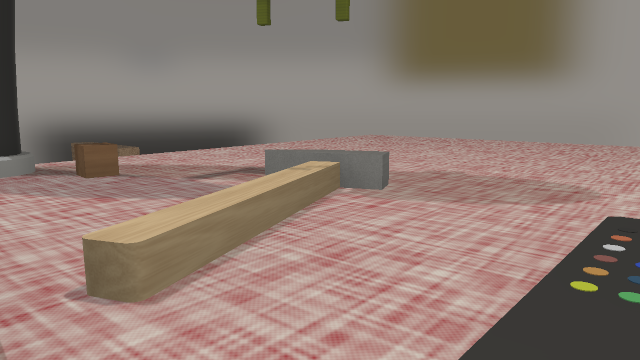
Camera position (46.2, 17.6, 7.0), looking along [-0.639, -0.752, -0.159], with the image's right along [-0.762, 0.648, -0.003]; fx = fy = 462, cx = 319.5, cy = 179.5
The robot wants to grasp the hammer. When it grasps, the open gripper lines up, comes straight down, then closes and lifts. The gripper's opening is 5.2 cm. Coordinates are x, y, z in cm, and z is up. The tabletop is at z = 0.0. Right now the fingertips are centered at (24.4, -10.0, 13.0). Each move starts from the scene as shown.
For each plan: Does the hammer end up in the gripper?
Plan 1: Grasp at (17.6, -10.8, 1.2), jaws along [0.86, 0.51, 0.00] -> Yes
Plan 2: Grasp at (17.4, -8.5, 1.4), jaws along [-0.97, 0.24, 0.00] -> No
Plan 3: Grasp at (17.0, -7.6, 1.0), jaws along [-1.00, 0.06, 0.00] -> No
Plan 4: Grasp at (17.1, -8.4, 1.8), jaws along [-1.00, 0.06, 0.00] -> No
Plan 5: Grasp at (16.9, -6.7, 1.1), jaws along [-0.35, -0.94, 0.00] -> No
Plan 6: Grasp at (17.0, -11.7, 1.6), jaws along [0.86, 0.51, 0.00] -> Yes
